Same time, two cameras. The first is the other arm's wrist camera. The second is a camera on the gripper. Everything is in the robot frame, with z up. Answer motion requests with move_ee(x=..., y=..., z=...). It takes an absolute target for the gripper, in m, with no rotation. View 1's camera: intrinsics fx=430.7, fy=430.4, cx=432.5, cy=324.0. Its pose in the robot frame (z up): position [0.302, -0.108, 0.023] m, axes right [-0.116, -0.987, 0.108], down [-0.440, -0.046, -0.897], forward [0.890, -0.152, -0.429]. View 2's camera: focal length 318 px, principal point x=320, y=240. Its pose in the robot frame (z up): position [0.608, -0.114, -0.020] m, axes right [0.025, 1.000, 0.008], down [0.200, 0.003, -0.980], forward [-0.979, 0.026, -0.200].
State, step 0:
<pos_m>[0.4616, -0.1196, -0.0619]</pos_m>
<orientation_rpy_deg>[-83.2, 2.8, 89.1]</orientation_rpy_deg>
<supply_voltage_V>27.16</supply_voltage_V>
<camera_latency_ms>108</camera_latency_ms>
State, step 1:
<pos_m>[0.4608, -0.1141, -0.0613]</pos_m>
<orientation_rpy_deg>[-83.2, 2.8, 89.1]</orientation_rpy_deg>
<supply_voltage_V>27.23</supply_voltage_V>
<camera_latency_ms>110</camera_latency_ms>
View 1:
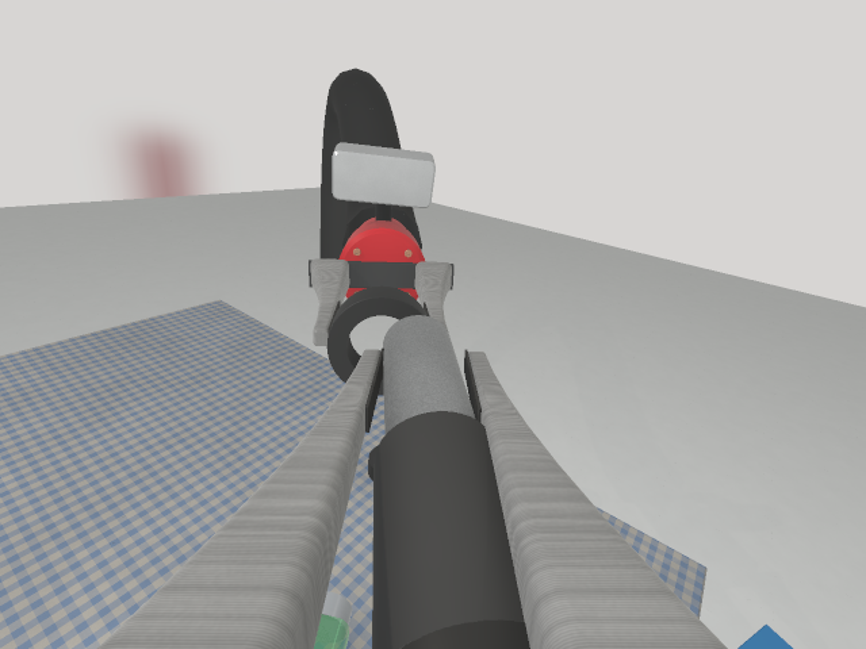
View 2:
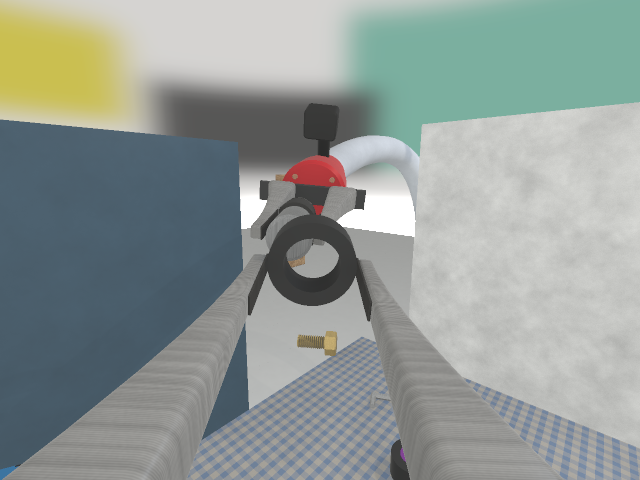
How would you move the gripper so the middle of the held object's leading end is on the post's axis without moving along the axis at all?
move_ee(x=0.4607, y=-0.1267, z=-0.0546)
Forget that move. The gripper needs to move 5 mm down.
move_ee(x=0.4608, y=-0.1141, z=-0.0663)
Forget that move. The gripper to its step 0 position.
move_ee(x=0.4616, y=-0.1196, z=-0.0619)
